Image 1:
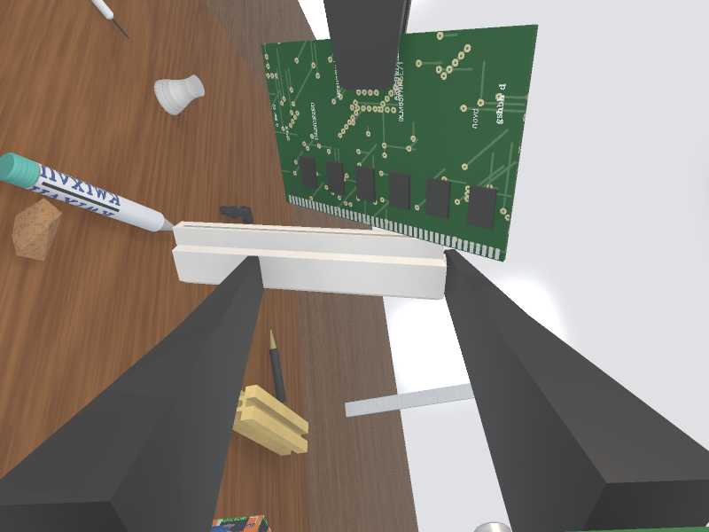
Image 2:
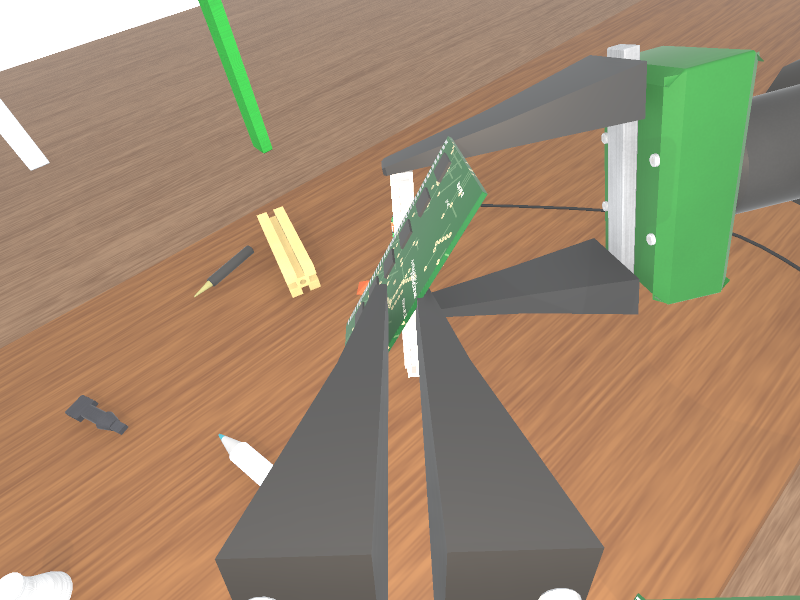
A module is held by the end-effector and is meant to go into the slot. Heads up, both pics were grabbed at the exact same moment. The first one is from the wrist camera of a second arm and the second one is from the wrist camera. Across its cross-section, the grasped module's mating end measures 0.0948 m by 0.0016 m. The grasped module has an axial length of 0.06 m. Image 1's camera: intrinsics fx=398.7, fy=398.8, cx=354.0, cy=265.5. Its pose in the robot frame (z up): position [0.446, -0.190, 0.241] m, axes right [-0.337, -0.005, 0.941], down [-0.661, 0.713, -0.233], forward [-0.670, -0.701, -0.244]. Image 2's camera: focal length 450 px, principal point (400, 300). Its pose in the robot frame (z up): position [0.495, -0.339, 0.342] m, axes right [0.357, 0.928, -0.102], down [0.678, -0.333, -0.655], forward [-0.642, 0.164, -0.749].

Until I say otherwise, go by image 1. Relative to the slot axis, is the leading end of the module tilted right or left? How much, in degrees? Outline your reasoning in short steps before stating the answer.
Leading end at (375, 226)
30 mm back along its center line: (371, 142)
If it were straight, that would be at (376, 141)
The difference has a component of 4.8 px left
At about 3.05 px/mm, that's 4.8 / 3.05 = 1.6 mm
Its rear end leans asin(1.6 / 30) = 3° that way, so its leading end points right
Answer: 3 deg right
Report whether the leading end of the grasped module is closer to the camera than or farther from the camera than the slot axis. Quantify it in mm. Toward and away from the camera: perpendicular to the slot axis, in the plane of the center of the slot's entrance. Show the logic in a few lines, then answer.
Image 1: leading end at (375, 226), slot at (303, 230)
Image 2: leading end at (392, 241), slot at (408, 292)
Let g be the gap along the axis, d the offset away from image 1's camera, and s the offset to the right in image 1
s ≈ 26.1 mm
In image 1 it looks -0.3 mm out along the axis: 0.92 g + 0.38 d - 0.04 s = -0.3
In image 2 it looks -5.6 mm across the axis (right is positive): -0.98 d - 0.21 s = -5.6
Solving: g = 0.8 mm, d = 0.1 mm
Answer: 0.1 mm farther
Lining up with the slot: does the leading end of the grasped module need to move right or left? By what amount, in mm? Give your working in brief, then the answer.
Leading end at (375, 226), slot at (303, 230)
Gap along the axis ≈ 0.7 mm
Pushed straight in, it lands at (375, 227)
Its miss has a component of 71.8 px right
Scale that way ≈ 2.75 px/mm
Offset = 71.8 / 2.75 = 26.1 mm
Answer: 26.1 mm left
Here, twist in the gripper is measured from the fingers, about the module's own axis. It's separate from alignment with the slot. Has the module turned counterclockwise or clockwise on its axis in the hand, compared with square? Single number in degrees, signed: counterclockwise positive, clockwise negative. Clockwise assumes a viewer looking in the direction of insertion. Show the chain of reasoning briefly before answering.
Across its leading end, its midline runs from (291, 203) to (496, 259)
Square in the fingers, that would run from (260, 223) to (506, 228)
So it's rolled about 29° clockwise
Answer: -29
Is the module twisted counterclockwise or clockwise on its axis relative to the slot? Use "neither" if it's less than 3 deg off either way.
clockwise
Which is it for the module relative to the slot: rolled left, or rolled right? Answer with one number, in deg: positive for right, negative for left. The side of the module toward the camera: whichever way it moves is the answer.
-31
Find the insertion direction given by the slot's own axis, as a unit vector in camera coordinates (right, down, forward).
[0.02, 0.88, 0.47]
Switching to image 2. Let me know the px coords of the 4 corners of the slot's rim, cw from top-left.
(399, 192), (405, 191), (416, 371), (411, 371)
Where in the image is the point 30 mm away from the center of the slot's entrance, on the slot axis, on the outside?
(410, 330)
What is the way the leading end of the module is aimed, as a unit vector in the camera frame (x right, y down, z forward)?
[-0.06, -0.55, 0.83]
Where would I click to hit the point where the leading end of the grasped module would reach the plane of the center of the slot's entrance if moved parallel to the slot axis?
(392, 240)
